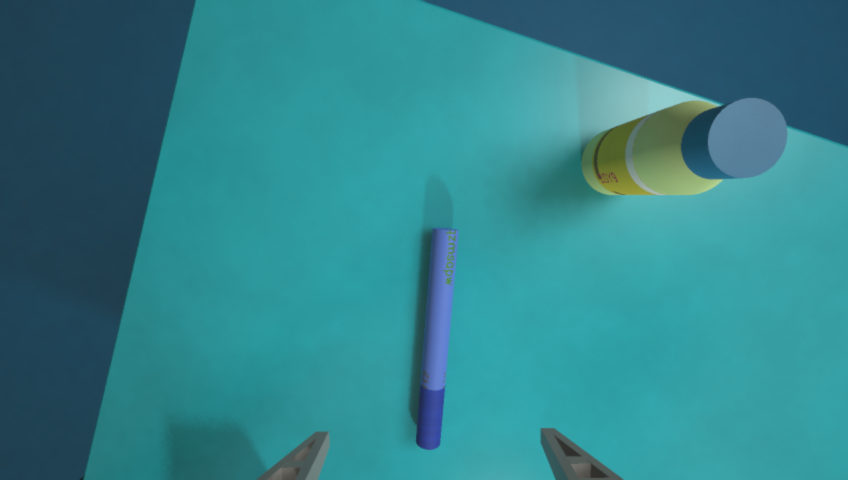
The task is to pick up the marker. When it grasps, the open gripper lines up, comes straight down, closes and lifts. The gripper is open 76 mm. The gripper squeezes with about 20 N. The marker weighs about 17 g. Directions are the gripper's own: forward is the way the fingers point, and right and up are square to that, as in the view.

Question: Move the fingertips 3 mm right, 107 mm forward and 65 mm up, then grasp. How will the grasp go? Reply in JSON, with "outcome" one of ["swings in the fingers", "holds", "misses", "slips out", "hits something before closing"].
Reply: {"outcome": "holds"}
